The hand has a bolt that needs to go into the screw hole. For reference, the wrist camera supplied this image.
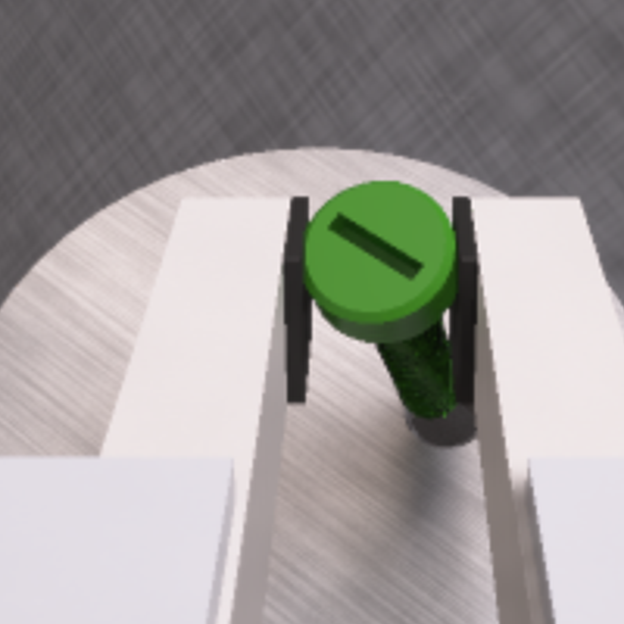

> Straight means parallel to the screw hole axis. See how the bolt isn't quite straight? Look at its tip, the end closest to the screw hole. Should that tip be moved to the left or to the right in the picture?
Left

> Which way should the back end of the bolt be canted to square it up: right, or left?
It should be canted right.

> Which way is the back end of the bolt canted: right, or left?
It's canted left.

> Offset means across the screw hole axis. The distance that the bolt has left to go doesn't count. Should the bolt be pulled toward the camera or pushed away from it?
pushed

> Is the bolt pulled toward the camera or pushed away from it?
pulled

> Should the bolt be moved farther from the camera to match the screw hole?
Yes

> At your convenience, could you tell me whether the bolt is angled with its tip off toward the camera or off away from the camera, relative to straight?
Away

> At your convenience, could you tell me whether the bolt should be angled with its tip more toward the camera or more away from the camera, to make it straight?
Toward

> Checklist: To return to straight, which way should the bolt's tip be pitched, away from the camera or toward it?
The tip should be pitched 14° toward the camera.

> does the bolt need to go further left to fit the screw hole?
no

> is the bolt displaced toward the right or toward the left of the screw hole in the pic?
toward the left
